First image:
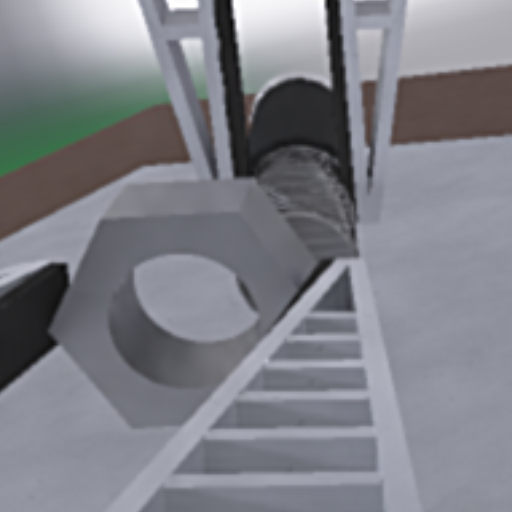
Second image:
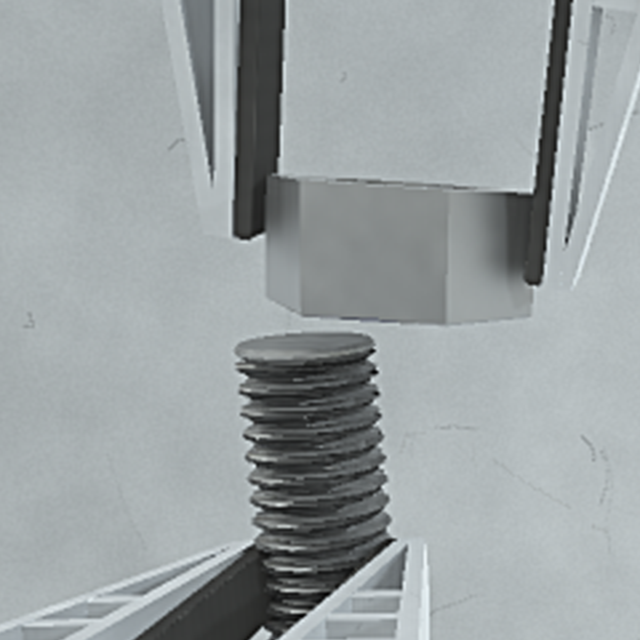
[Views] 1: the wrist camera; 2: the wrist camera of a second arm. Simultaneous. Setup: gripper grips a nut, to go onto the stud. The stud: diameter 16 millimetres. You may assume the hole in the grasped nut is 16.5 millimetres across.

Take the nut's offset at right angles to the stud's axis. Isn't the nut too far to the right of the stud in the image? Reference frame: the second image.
Yes

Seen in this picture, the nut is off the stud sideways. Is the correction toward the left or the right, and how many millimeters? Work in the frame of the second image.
Toward the left, 10.6 mm

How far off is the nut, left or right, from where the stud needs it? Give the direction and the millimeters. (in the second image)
10.6 mm right

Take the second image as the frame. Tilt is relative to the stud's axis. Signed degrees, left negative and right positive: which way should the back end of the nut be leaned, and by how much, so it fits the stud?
-5°

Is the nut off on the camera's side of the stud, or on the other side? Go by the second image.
the camera's side

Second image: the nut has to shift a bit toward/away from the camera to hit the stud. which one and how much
away, 3.7 mm
